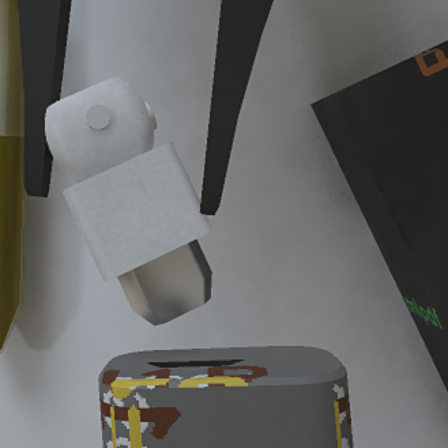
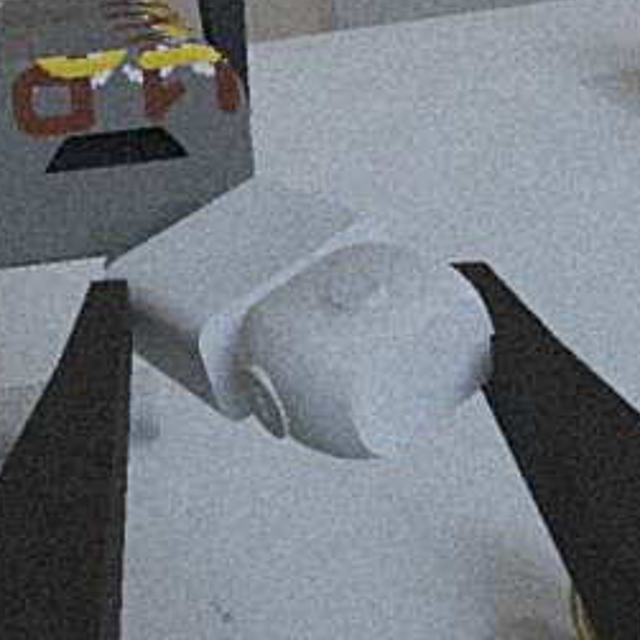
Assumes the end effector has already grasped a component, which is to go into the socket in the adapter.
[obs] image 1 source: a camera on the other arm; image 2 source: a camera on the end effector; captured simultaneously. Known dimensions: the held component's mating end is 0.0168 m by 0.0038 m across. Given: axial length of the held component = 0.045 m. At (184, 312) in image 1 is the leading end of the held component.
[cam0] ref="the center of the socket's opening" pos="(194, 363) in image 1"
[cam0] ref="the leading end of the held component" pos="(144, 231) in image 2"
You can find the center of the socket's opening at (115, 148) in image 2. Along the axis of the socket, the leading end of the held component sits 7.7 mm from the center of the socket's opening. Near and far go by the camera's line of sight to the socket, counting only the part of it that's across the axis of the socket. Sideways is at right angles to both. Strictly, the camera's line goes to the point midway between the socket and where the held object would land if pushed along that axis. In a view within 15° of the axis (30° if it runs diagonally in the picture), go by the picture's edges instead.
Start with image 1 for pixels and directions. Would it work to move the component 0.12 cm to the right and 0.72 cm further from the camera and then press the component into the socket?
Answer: Not yet. That move goes the wrong way. Swing the component's rear end 21° to the right, pivoting on its tip. Turn it 15° clockwise, as seen from its rear end. Move the component 0.12 cm to the right and 0.72 cm nearer to the camera. Then slide it straight in.
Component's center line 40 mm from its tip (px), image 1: (93, 117)
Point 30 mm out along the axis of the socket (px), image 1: (181, 191)
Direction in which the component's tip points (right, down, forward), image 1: [0.42, 0.91, -0.05]
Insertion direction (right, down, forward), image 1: [0.07, 1.00, -0.04]
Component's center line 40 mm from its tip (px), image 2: (384, 353)
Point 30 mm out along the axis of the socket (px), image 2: (159, 242)
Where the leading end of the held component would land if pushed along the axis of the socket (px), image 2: (134, 208)
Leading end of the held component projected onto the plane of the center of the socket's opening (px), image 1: (187, 354)
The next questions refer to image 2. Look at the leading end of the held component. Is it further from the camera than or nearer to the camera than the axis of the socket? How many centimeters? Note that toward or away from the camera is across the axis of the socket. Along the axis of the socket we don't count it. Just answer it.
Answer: Further, 0.72 cm
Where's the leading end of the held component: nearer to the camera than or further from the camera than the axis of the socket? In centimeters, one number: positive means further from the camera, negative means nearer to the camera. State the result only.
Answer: +0.72
